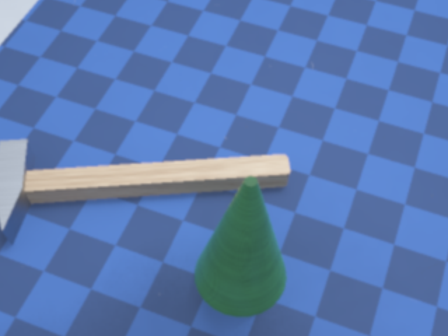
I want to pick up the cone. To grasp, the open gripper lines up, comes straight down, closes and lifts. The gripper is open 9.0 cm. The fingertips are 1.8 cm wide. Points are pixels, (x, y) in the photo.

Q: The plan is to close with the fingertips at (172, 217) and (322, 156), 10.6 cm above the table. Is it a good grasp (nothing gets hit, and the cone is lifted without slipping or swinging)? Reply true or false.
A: true
